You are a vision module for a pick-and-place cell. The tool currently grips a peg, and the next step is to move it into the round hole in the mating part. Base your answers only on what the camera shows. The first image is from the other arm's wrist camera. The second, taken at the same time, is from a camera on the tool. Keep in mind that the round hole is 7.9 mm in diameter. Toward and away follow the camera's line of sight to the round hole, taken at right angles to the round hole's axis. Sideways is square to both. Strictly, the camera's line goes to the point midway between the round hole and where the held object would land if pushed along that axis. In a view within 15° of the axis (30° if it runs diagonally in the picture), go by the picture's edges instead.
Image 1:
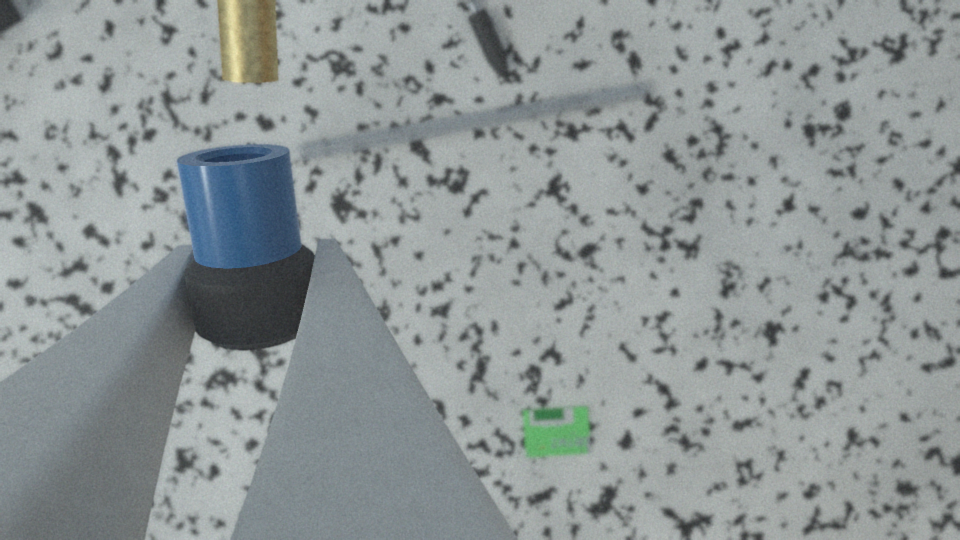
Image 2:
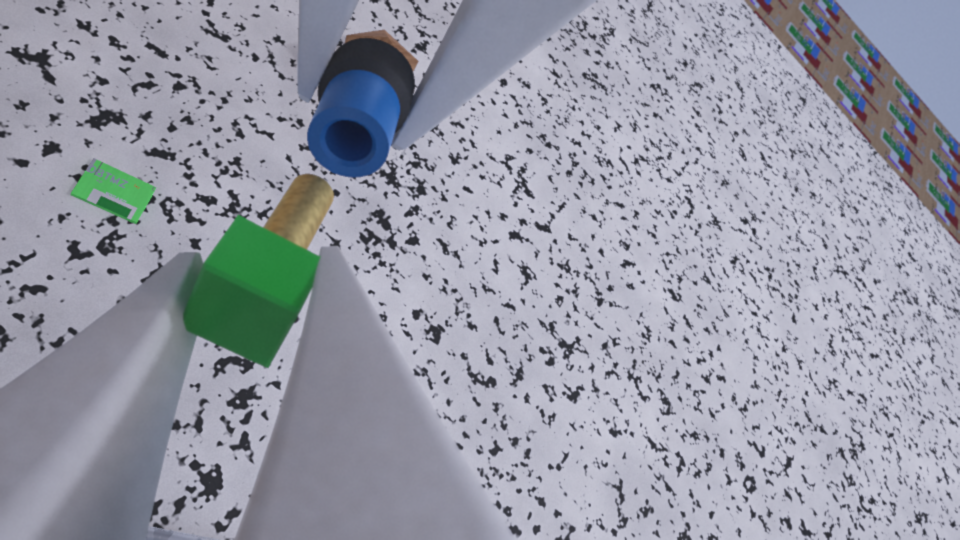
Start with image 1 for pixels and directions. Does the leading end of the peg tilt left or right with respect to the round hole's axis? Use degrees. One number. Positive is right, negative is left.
-5

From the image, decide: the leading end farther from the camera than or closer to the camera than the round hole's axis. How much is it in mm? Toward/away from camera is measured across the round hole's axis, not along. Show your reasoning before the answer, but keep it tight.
Image 1: leading end at (250, 79), round hole at (234, 154)
Image 2: leading end at (312, 192), round hole at (348, 143)
Let g be the gap along the axis, d the offset away from image 1's camera, and s the offset to the right in image 1
s ≈ 3.3 mm
In image 1 it looks 9.2 mm out along the axis: 0.98 g + 0.18 d = 9.2
In image 2 it looks 9.3 mm out along the axis: 0.56 g + 0.82 d + 0.12 s = 9.3
Solving: g = 8.5 mm, d = 5.1 mm
So: Farther, 5.1 mm

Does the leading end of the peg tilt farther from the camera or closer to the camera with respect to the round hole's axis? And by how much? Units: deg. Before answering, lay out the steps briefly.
If it were straight, the peg would be seen about 85° from end-on
It's seen about 83° from end-on
Its back end leans 85 - 83 = 2° closer to the camera, so its leading end points farther from the camera
So: Farther, 2°

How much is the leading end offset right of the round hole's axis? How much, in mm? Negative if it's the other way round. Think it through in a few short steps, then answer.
Leading end at (250, 79), round hole at (234, 154)
Gap along the axis ≈ 8.4 mm
Pushed straight in, it lands at (260, 144)
Its miss has a component of 27.0 px right
Scale that way ≈ 8.12 px/mm
Offset = 27.0 / 8.12 = 3.3 mm
So: 3.3
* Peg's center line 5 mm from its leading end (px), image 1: (248, 38)
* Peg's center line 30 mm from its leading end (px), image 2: (238, 317)
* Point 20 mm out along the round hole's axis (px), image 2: (320, 217)
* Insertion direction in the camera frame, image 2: [0.06, -0.66, 0.75]
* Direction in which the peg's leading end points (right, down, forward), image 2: [0.13, -0.60, 0.79]
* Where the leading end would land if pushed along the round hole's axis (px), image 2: (324, 163)

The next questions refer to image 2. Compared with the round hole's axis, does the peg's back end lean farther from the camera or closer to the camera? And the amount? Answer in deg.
Closer, 1°
